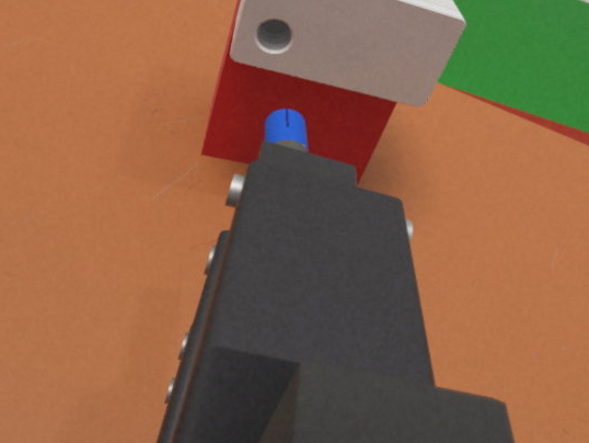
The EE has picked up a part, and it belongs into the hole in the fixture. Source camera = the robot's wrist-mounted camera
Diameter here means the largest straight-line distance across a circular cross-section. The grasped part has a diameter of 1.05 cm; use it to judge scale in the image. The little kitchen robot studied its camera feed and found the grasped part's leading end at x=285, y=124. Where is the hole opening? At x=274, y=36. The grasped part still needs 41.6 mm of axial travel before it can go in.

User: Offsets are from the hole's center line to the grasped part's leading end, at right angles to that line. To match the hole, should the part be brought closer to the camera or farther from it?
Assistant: Closer
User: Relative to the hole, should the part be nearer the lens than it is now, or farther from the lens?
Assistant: Nearer
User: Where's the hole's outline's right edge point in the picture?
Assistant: x=291, y=37
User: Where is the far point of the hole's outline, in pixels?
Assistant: x=274, y=51
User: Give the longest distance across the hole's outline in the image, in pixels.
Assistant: 35
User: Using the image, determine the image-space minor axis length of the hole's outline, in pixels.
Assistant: 31
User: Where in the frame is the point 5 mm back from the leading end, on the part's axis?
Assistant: x=285, y=136
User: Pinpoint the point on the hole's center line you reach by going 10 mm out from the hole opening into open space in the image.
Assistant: x=273, y=51
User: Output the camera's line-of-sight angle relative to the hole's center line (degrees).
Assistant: 27
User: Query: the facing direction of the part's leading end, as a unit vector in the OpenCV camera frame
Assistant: [-0.15, -0.55, 0.82]
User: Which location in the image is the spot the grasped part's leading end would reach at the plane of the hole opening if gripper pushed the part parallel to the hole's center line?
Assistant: x=285, y=48
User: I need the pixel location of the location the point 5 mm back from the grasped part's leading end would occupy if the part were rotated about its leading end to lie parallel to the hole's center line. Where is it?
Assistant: x=285, y=136
